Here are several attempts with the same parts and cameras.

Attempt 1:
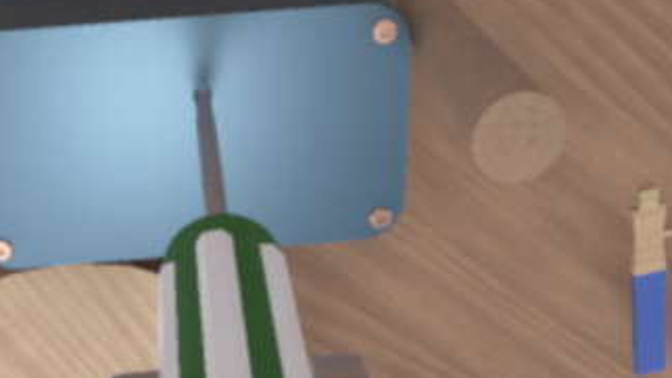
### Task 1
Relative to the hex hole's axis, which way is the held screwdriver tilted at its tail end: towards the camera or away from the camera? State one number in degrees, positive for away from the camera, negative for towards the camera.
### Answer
0.0
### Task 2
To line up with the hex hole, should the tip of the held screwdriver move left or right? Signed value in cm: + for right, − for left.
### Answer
0.00
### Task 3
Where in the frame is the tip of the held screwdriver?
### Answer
[203, 101]
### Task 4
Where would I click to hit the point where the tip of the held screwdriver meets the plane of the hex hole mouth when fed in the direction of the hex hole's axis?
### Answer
[202, 96]
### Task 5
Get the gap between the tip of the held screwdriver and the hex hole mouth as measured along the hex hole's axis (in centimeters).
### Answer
0.28 cm

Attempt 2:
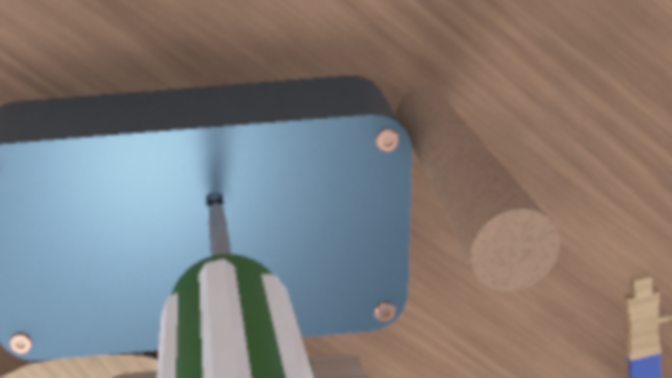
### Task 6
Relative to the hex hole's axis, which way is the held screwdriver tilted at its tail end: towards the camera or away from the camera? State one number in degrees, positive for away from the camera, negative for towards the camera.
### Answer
-11.2
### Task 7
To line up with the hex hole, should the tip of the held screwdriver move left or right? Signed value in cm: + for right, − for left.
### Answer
0.00
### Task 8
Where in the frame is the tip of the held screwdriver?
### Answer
[216, 211]
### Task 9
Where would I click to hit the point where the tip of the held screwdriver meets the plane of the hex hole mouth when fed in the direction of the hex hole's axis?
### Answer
[215, 204]
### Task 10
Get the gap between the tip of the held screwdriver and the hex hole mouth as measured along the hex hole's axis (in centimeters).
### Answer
0.39 cm
